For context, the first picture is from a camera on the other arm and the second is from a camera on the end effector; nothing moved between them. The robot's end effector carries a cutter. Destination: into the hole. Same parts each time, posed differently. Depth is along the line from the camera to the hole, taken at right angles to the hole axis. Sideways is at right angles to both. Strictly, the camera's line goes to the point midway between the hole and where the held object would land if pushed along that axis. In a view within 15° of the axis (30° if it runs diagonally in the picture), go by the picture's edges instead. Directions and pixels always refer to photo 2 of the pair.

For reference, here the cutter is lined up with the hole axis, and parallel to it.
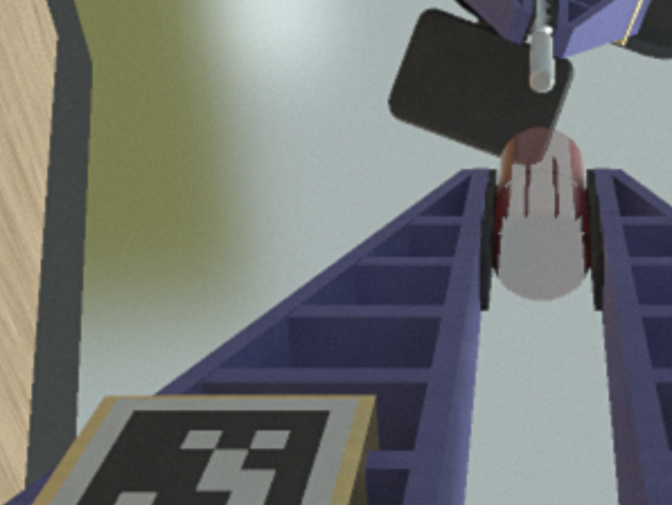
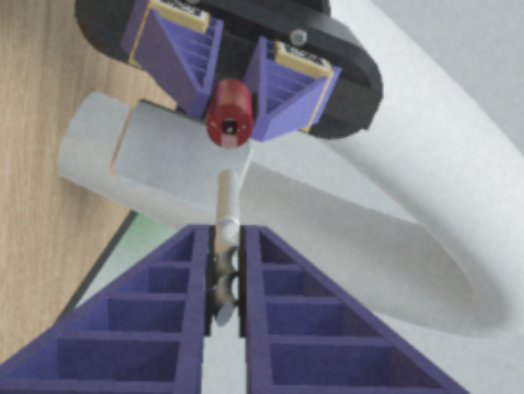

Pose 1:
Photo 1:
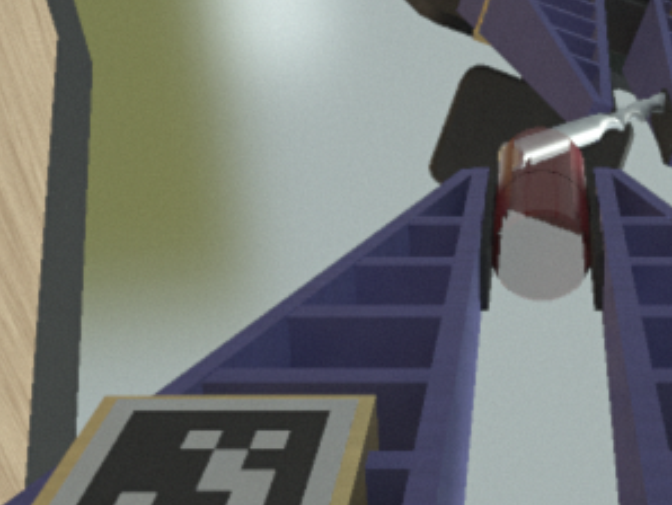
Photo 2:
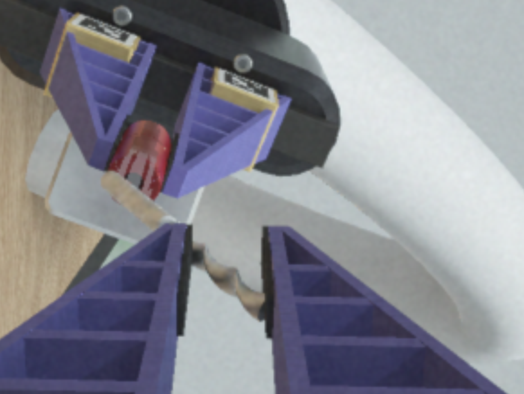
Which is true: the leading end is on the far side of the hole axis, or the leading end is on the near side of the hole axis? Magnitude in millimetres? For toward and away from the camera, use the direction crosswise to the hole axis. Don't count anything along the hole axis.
Near side, 0.5 mm
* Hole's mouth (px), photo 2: (133, 182)
